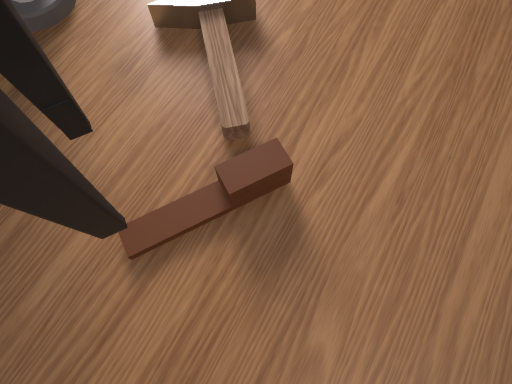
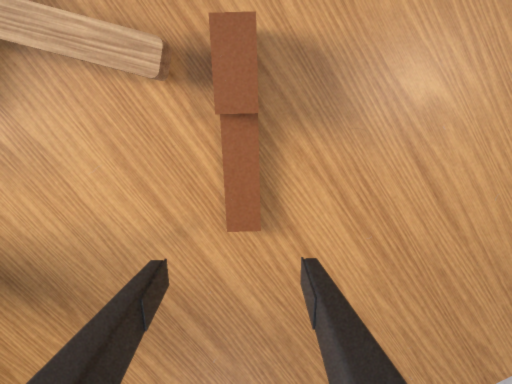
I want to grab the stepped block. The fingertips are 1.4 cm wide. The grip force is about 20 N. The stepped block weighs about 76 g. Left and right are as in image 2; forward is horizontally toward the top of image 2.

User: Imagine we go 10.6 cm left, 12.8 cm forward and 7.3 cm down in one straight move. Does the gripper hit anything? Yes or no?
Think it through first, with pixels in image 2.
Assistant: Path of the gripper's tip: [234, 271] to [59, 12]
Height above the table: 11.1 cm to 3.7 cm
Nothing is in the way.
Answer: No
